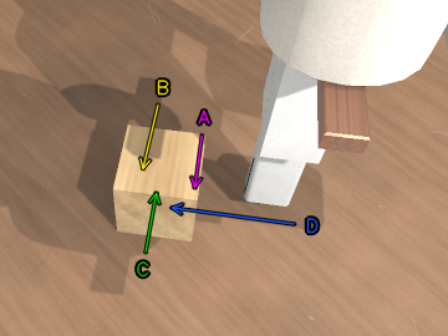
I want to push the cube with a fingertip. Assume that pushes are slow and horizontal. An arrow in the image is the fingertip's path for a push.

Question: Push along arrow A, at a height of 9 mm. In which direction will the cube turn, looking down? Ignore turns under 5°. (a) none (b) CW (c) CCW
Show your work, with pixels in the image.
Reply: The push goes from (202, 134) to (194, 187).
In the image, it goes mostly down.
The center of mass is at (160, 184). Projected to the push's height, it's at (159, 194).
The push's line passes right of the center of mass.
Pushing down, right of the center of mass, turns it clockwise.
Answer: b
